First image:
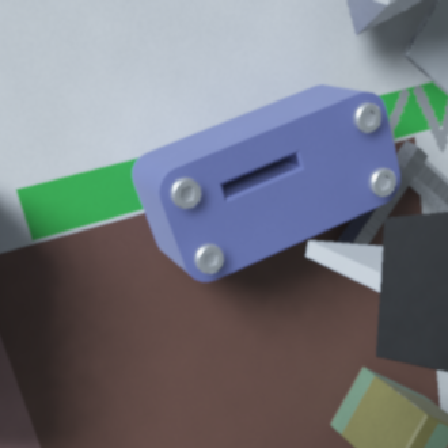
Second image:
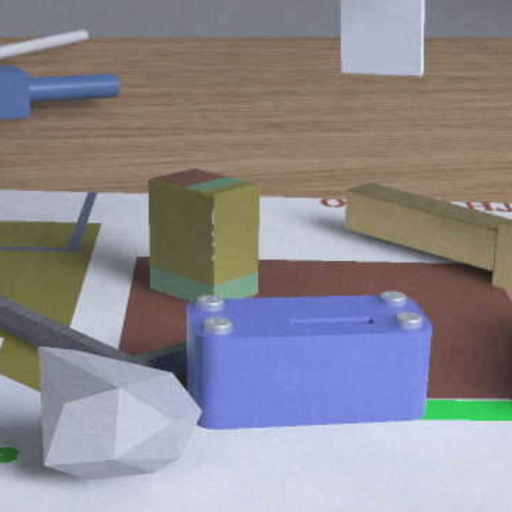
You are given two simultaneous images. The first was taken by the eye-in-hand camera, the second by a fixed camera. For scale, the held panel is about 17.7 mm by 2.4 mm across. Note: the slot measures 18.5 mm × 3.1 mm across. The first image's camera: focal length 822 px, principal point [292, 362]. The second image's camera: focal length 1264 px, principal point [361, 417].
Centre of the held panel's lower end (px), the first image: [355, 251]
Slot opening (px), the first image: [262, 176]
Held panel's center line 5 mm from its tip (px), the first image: [372, 259]
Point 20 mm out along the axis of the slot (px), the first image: [301, 193]
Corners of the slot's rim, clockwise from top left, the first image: [223, 185], [297, 153], [301, 167], [227, 198]
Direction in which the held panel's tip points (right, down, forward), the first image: [-0.47, -0.34, 0.82]
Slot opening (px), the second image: [332, 321]
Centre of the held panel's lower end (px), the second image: [382, 74]
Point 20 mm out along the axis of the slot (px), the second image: [336, 239]
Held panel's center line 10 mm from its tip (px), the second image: [382, 26]
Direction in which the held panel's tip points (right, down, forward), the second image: [0.01, 0.91, 0.42]
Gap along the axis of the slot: 57.2 mm
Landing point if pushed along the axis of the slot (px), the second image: [367, 321]
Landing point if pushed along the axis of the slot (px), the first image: [227, 186]
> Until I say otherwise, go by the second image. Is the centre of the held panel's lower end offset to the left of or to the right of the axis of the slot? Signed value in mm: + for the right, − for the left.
8.3
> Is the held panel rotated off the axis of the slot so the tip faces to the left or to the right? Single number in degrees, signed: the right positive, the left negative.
3
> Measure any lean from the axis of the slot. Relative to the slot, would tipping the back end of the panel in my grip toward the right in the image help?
Yes
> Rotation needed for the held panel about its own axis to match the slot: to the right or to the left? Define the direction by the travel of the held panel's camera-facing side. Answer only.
Right
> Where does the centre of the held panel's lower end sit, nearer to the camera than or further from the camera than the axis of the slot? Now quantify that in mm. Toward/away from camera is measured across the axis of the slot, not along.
Further, 1.1 mm
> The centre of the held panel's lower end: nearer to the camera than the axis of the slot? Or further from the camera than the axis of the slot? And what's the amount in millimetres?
Further, 1.1 mm
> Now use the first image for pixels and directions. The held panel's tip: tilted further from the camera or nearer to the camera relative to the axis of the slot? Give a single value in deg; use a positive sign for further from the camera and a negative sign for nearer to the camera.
-3
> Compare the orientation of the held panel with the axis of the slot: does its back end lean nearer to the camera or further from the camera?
Further
